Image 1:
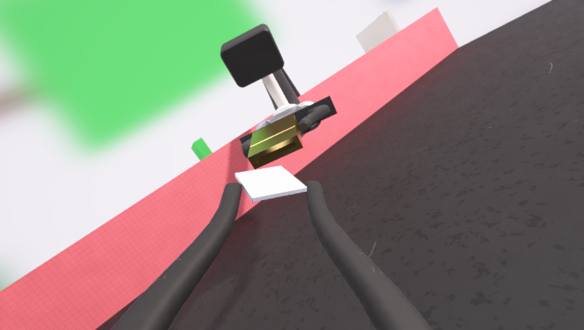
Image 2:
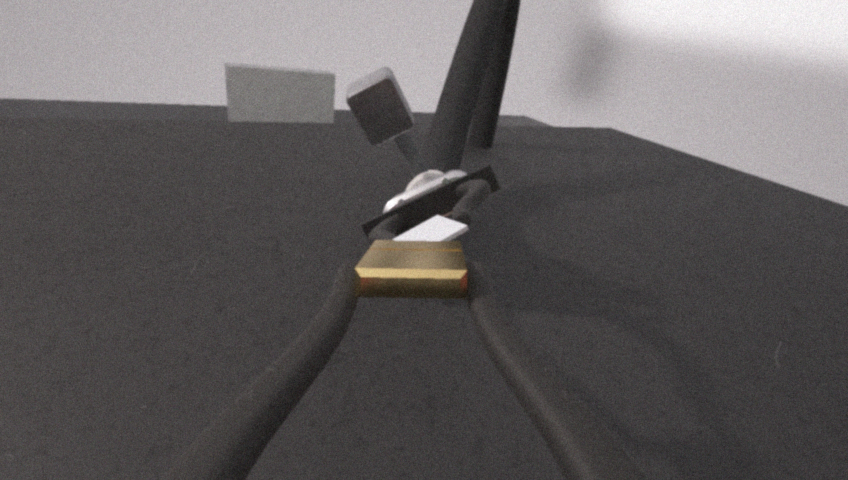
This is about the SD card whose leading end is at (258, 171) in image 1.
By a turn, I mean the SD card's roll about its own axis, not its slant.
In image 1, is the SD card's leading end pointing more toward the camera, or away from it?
away
